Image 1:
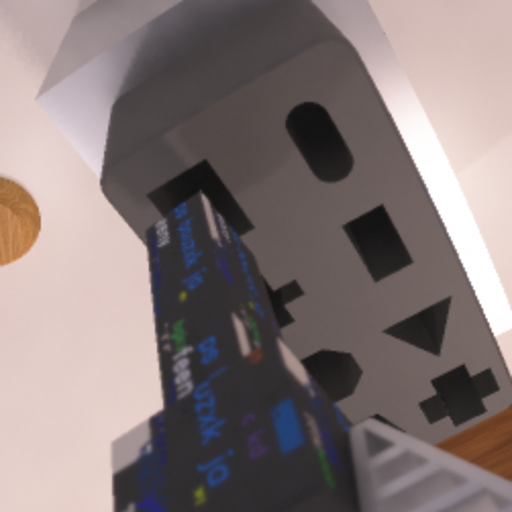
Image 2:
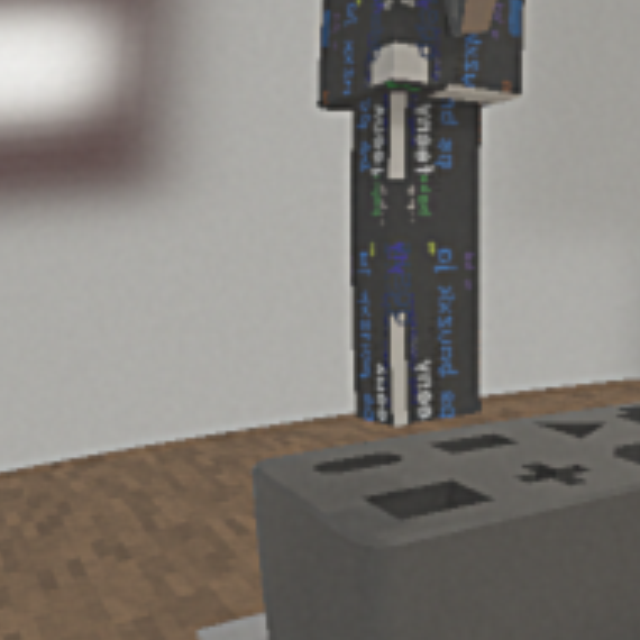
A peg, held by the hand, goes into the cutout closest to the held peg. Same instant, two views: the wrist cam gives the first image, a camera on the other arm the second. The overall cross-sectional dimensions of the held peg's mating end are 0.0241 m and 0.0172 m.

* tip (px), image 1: (201, 243)
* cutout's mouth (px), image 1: (201, 211)
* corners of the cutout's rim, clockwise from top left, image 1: (146, 195), (205, 158), (255, 228), (198, 260)
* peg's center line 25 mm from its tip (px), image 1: (213, 295)
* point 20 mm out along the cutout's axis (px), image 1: (206, 248)
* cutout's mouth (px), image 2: (428, 498)
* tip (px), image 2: (418, 414)
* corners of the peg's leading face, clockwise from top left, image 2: (355, 417), (439, 404), (481, 412), (393, 426)
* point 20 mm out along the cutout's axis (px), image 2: (427, 417)
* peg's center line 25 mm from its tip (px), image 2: (415, 307)
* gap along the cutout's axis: 2.1 cm
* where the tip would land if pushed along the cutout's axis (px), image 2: (419, 500)
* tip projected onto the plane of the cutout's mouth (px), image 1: (196, 205)
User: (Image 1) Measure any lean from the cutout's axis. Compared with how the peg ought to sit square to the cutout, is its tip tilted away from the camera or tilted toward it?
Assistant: Away from the camera
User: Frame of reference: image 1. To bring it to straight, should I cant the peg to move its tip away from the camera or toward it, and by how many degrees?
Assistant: Tip toward the camera, 2°
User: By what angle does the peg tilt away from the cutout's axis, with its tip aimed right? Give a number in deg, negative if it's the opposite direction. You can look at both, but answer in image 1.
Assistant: -3
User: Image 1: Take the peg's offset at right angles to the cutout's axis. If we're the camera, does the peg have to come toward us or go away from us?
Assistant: away from us
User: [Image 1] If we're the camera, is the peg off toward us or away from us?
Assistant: toward us
